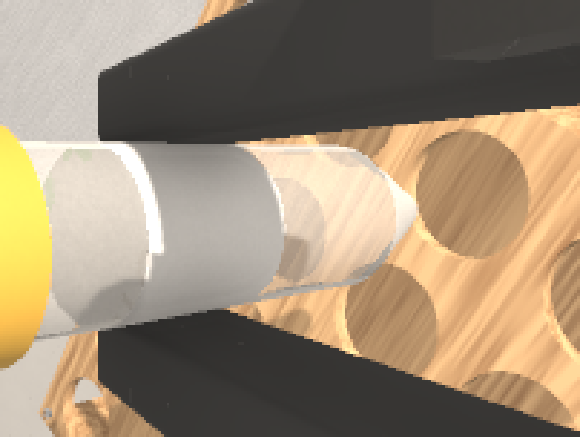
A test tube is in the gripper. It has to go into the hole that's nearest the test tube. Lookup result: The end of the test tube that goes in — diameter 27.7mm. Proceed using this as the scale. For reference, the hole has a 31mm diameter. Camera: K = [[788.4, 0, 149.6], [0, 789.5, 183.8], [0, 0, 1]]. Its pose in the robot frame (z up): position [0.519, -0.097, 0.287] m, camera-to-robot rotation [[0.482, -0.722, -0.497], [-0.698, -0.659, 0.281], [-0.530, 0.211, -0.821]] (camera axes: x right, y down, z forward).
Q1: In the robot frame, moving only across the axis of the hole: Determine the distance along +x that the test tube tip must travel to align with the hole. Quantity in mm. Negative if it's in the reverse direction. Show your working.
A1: Move toward the bottom of the picture ≈ -2.4 mm, along [-0.66, -0.72, 0.21]
Move to the far side ≈ -0.8 mm, along [-0.75, 0.61, -0.26]
x: -2.4 × -0.66 + -0.8 × -0.75 = 2.2 mm
So: 2.2

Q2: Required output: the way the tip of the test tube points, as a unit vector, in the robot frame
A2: [0.06, -0.33, -0.94]

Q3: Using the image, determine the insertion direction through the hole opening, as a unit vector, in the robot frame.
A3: [0.06, -0.33, -0.94]

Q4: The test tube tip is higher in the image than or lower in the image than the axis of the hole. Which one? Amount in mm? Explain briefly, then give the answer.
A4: Tip at (403, 210), hole at (464, 195)
Gap along the axis ≈ 25.3 mm
Pushed straight in, it lands at (461, 205)
Its miss has a component of 10.1 px toward the bottom of the picture
Scale that way ≈ 4.19 px/mm
Offset = 10.1 / 4.19 = 2.4 mm
So: Lower, 2.4 mm

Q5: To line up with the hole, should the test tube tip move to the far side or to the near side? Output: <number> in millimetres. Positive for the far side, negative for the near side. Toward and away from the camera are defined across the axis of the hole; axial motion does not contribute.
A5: -0.8

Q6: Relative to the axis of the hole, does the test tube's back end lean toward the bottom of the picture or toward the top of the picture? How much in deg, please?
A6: 0°

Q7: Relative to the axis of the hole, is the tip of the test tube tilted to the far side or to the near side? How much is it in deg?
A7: 0°

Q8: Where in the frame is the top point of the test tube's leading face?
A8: (402, 194)

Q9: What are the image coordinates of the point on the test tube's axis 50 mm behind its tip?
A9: (249, 222)

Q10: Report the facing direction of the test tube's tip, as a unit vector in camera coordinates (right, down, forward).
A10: [0.76, -0.02, 0.65]

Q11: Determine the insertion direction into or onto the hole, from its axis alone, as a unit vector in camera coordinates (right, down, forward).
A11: [0.76, -0.02, 0.65]

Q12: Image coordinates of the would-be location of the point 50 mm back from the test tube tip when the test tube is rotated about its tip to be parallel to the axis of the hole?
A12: (248, 222)
